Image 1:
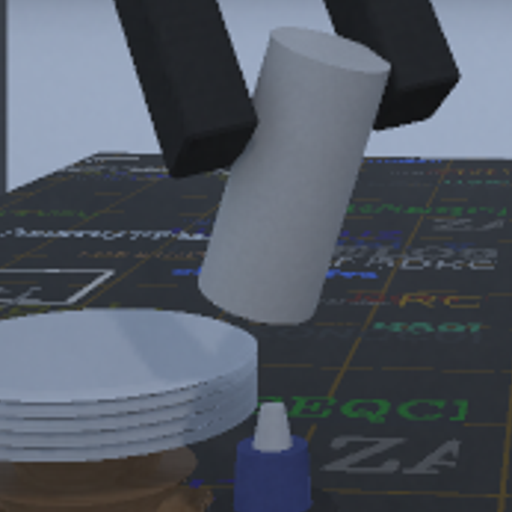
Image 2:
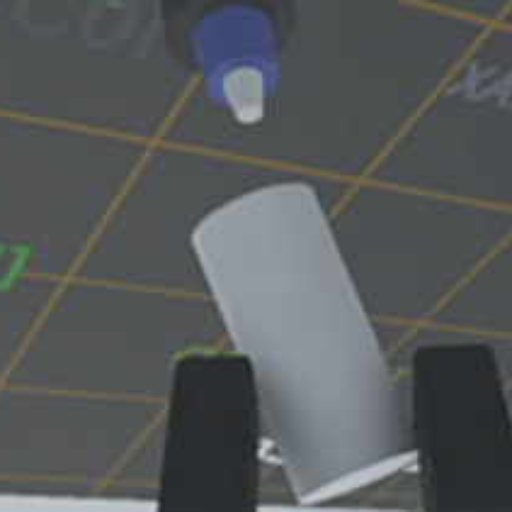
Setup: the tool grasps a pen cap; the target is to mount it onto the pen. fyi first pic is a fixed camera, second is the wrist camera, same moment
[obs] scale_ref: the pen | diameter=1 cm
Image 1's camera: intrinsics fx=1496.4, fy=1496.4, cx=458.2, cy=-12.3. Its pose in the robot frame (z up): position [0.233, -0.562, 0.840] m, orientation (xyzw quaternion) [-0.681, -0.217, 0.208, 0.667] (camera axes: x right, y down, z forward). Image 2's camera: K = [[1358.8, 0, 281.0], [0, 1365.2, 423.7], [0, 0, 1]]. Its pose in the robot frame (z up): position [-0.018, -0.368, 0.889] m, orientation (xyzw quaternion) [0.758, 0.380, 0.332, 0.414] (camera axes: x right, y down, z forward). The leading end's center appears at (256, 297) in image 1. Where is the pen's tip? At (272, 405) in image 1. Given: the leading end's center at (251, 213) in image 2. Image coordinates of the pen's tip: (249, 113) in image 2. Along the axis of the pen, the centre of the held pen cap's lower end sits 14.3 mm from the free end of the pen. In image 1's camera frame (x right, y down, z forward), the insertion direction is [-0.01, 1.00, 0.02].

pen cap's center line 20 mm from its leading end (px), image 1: (300, 152)
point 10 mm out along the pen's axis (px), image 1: (273, 327)
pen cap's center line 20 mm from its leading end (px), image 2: (315, 367)
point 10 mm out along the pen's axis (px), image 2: (264, 179)
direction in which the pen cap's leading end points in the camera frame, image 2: [-0.37, -0.91, 0.16]
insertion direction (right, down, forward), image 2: [-0.19, -0.88, 0.44]
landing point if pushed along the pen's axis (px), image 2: (230, 119)
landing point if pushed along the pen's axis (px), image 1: (255, 408)

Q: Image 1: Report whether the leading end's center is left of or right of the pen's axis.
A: left

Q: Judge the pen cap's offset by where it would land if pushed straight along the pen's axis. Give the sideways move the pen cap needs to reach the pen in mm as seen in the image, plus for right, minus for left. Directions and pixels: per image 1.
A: +2 mm

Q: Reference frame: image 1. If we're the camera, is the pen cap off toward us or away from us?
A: toward us

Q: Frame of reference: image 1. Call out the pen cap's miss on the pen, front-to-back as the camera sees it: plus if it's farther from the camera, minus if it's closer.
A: -1 mm

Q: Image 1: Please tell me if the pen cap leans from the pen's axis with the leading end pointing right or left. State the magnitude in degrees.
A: 16° left

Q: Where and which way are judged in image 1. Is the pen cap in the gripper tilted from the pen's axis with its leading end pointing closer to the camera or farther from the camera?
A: farther

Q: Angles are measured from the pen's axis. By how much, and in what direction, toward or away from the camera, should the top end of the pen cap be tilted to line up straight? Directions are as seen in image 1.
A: 11° away from the camera
